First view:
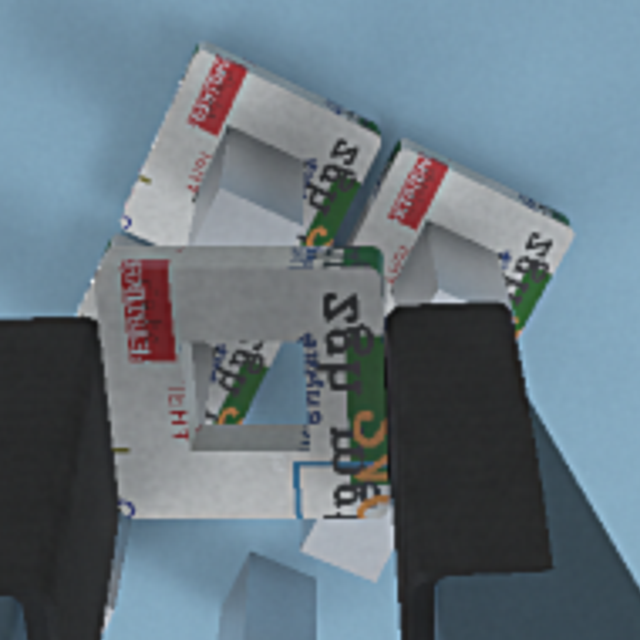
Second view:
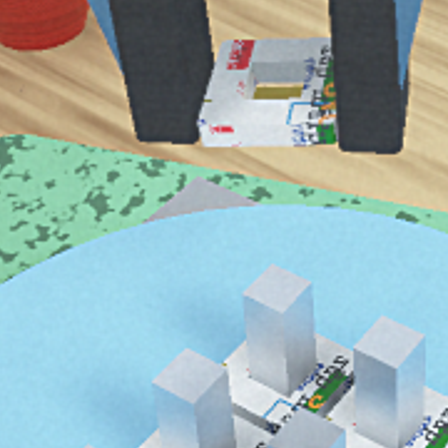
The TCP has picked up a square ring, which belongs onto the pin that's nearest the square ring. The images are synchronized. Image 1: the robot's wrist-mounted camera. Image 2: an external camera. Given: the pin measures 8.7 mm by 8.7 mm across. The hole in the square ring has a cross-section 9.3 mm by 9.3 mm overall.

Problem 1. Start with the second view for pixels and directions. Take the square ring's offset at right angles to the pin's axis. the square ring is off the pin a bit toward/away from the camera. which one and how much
away, 2.1 mm
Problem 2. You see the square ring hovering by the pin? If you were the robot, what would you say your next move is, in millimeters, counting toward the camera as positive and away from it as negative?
+2.1 mm
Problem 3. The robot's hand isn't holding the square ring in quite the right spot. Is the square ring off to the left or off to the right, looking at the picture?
It's off to the right.
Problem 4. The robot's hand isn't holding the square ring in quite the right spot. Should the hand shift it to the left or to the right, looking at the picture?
It should shift it to the left.
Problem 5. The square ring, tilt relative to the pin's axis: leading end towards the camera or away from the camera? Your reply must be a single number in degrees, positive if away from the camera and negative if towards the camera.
2.0
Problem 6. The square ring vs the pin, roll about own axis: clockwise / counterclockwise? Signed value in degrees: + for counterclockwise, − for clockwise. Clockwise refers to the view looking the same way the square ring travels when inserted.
28.0
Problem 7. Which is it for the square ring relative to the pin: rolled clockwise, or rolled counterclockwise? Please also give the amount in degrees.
Counterclockwise, 28.0°
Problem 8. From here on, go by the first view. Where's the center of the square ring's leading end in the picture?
(252, 371)
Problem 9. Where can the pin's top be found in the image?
(242, 246)
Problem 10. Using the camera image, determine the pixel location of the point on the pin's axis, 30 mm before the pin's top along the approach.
(229, 362)
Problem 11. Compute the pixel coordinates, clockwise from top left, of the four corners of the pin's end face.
(219, 187), (302, 226), (265, 303), (183, 266)
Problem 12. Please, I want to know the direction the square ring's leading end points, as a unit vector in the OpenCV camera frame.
[0.01, -0.50, 0.86]
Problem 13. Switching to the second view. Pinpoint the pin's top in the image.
(277, 287)
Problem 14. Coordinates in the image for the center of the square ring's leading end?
(280, 102)
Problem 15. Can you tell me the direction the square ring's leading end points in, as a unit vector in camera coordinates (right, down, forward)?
[0.08, 0.78, 0.62]
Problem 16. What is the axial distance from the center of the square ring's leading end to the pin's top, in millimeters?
38.9 mm
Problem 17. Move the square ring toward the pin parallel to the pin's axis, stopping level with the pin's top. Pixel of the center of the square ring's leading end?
(292, 277)
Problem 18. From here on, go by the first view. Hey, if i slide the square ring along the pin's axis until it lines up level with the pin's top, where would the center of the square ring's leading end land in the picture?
(265, 219)
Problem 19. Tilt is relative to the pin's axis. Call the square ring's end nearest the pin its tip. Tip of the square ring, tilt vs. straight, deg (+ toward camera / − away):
3.8°
